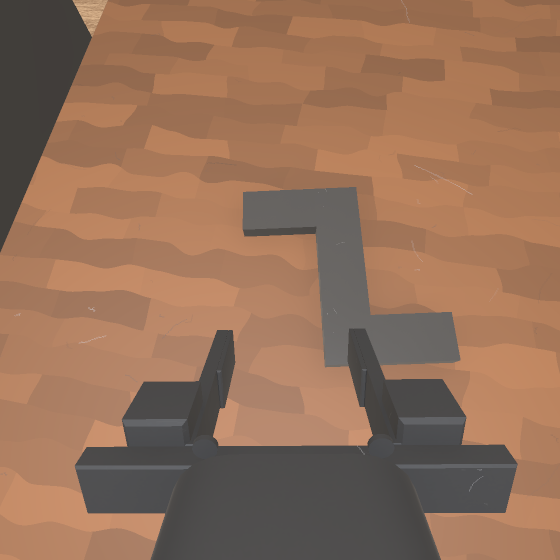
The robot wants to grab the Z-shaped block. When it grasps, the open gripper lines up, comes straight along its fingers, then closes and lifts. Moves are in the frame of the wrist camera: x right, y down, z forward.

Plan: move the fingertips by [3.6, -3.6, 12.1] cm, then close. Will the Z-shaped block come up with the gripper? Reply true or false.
true

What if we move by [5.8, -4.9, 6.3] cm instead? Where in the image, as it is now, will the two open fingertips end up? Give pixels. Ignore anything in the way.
[363, 228] and [441, 226]

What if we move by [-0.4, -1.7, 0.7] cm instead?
[224, 296] and [332, 295]
